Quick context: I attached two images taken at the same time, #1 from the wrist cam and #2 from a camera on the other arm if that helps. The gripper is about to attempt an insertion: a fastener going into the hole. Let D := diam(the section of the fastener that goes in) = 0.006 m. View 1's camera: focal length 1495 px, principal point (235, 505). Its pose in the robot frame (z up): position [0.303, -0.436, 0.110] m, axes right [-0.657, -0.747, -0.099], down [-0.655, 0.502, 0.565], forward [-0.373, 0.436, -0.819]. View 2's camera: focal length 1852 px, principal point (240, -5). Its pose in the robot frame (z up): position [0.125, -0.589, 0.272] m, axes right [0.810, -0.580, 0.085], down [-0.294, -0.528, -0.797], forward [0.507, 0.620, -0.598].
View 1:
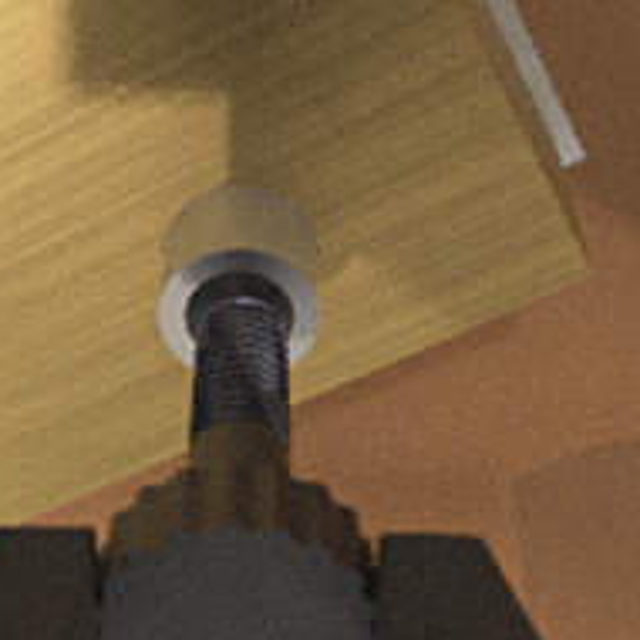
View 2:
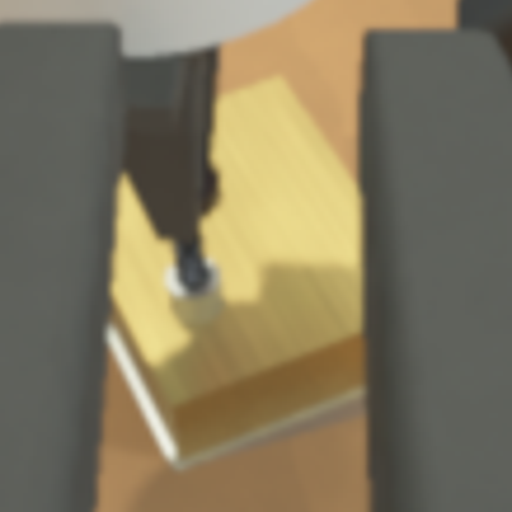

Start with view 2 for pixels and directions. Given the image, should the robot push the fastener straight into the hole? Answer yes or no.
Yes. It's lined up and straight, so slide it straight in.
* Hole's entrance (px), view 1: (239, 317)
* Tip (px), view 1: (242, 333)
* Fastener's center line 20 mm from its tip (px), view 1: (236, 559)
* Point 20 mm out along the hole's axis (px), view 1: (233, 538)
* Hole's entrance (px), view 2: (193, 276)
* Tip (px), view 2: (191, 272)
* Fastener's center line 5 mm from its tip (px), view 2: (189, 254)
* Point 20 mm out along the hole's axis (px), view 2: (184, 202)
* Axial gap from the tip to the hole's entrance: 1.3 mm
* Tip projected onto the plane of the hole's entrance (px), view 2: (192, 277)
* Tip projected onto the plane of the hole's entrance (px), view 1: (242, 321)
